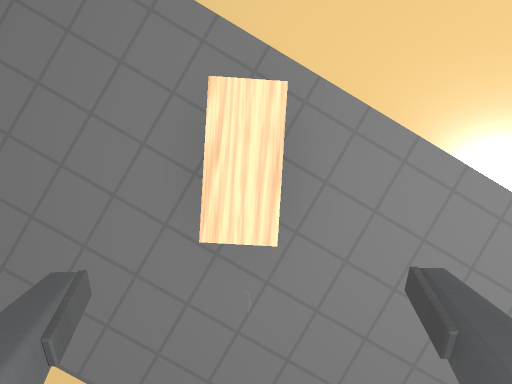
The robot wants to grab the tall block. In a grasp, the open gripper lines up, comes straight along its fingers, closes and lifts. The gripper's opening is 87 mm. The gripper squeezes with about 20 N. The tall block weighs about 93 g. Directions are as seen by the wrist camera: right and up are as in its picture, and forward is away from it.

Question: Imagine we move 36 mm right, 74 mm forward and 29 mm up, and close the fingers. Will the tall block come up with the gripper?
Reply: No.
